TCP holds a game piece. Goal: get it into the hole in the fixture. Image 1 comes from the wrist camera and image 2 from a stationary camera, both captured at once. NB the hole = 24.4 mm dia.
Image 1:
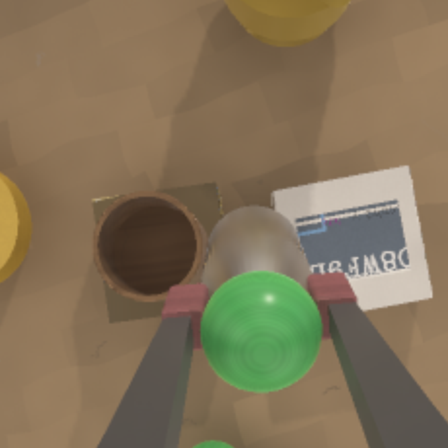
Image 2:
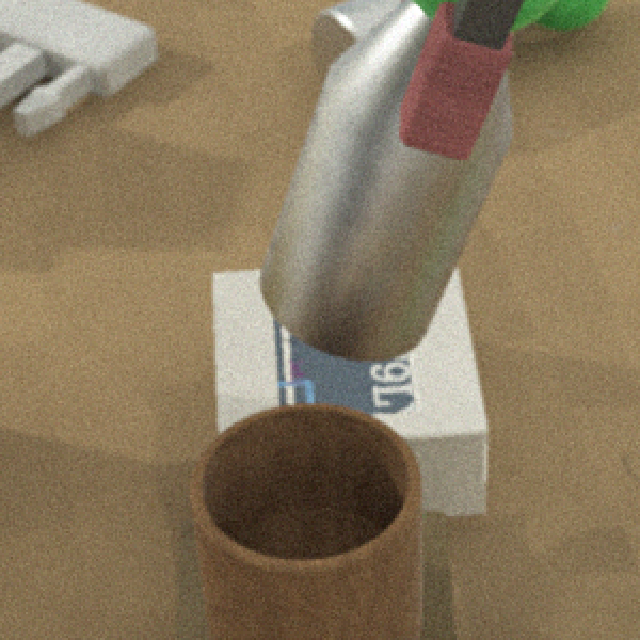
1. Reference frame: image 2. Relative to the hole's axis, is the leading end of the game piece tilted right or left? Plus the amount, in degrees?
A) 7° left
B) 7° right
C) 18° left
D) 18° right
C
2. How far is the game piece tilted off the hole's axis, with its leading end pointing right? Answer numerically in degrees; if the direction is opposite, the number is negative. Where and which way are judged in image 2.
-18
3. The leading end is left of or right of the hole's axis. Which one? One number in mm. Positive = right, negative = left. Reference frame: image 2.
6
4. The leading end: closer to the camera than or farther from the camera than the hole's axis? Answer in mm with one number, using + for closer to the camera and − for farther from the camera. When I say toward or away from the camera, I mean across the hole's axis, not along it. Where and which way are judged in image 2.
-26
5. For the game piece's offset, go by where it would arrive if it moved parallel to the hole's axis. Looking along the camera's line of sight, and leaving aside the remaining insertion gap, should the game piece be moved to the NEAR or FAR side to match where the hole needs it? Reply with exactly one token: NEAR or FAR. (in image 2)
NEAR
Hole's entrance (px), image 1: (147, 246)
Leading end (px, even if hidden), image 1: (254, 251)
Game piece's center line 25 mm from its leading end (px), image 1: (256, 282)
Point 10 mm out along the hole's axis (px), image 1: (139, 242)
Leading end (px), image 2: (344, 301)
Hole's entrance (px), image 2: (305, 481)
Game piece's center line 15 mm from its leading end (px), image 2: (379, 211)
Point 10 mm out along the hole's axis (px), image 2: (301, 421)
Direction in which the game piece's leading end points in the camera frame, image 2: [-0.29, 0.69, 0.67]
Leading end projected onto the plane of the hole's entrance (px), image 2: (345, 332)
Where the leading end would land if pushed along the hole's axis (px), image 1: (254, 253)
